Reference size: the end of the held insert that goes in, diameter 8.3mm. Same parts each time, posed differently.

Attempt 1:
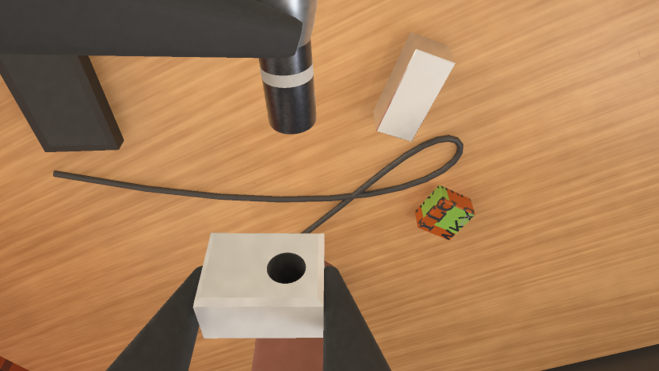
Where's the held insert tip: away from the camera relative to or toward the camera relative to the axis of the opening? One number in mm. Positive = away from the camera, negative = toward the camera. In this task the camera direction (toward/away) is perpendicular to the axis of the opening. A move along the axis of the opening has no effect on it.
-4.2

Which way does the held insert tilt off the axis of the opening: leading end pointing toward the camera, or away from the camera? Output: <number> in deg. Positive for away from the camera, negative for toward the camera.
-1

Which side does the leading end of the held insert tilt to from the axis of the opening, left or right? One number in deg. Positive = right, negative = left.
3

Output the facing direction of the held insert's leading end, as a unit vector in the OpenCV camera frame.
[0.01, 0.71, 0.70]

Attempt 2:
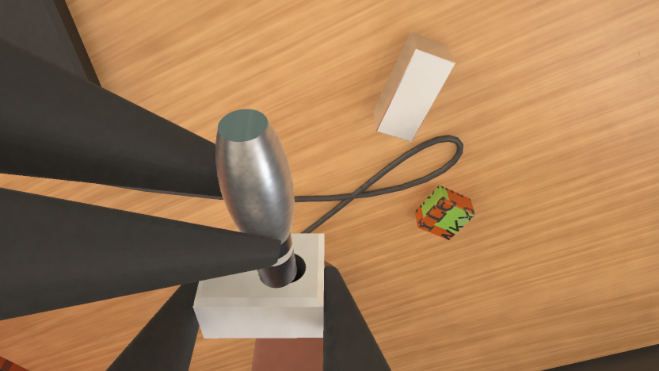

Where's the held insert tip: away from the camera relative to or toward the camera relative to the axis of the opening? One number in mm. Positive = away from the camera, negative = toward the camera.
-9.5

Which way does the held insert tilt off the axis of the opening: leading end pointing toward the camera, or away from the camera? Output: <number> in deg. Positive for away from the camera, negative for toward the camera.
5

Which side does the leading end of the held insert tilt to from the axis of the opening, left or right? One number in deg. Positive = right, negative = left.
4

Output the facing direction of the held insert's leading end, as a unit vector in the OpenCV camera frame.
[0.01, 0.64, 0.77]

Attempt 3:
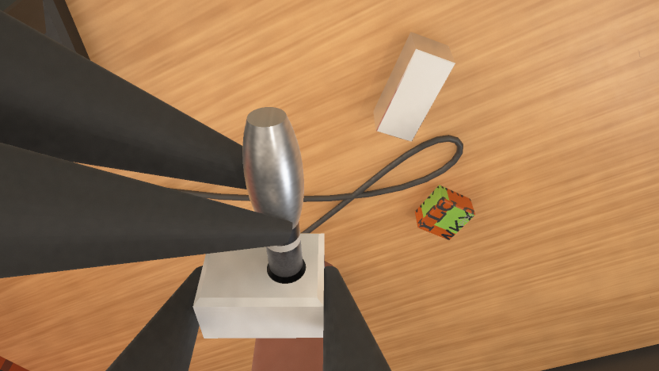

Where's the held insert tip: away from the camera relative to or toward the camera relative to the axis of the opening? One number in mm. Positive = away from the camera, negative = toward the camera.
0.0

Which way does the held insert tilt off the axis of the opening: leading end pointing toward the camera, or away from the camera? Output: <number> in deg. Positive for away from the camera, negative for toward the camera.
-4

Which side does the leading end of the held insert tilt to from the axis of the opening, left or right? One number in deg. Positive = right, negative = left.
2

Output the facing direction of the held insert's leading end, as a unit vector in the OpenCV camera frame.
[0.00, 0.76, 0.65]

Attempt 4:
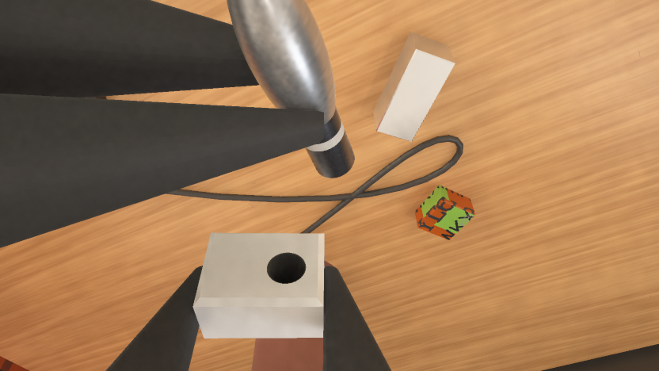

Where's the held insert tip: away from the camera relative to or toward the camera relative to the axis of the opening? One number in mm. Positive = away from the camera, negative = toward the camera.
1.0

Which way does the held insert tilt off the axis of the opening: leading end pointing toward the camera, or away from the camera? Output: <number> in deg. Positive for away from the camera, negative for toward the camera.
11

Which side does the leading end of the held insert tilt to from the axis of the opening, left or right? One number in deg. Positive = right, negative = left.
17

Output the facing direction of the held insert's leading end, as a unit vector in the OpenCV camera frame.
[0.25, 0.53, 0.81]

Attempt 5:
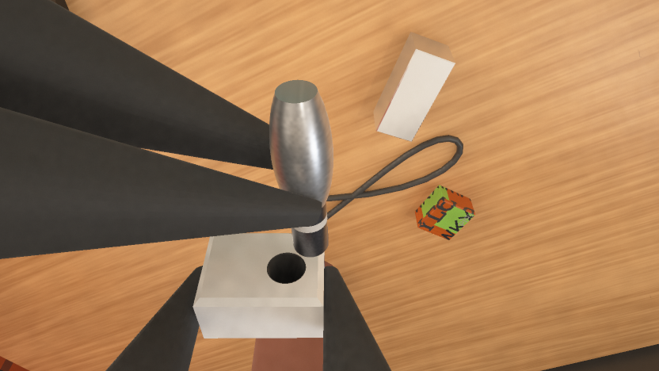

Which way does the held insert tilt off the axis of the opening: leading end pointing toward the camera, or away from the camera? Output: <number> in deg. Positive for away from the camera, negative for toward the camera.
1

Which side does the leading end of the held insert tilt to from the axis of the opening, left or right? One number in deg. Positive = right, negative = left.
3

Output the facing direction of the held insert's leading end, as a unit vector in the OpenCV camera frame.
[0.01, 0.70, 0.72]

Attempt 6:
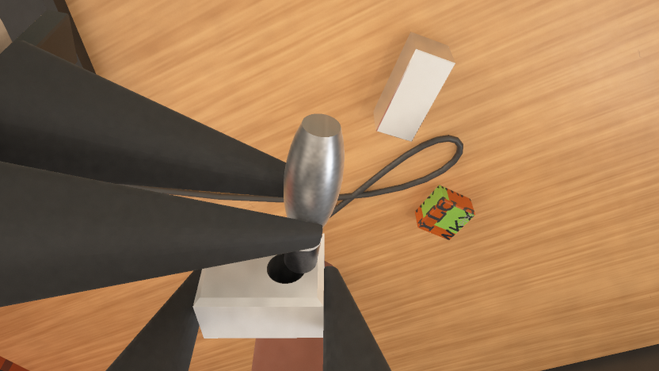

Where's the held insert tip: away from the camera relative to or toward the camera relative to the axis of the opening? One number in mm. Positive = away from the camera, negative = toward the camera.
1.3

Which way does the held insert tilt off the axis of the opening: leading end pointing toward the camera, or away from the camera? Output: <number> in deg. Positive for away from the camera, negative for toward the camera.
1

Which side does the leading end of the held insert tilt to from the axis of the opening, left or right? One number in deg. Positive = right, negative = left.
-7

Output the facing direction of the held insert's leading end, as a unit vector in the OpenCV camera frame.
[-0.17, 0.70, 0.70]

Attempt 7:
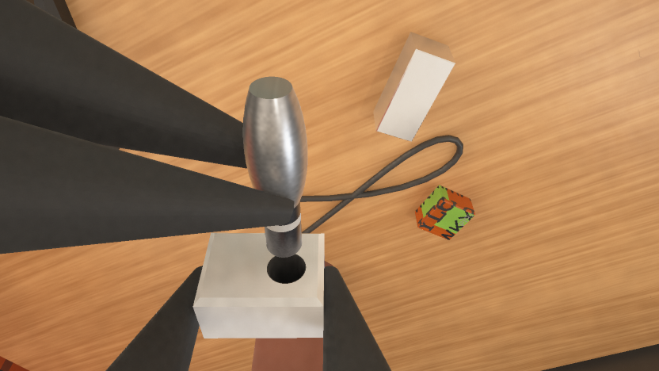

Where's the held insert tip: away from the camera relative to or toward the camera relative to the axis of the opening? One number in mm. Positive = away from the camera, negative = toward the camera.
0.0

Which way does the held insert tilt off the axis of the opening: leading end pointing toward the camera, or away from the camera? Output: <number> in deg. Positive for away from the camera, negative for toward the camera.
0

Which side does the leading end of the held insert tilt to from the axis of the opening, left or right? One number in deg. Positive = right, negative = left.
0

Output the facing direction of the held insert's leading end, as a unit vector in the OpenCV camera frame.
[-0.04, 0.71, 0.70]

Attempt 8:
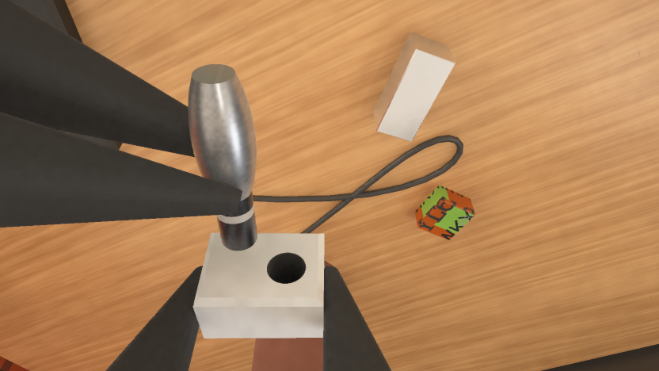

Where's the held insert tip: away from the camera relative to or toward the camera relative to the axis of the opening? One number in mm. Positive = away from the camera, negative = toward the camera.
3.0

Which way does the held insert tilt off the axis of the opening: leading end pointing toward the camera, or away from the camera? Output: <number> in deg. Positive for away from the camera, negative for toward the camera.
-2

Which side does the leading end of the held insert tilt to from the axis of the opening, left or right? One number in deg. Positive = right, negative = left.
-1

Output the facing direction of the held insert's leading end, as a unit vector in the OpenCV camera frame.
[-0.05, 0.74, 0.67]
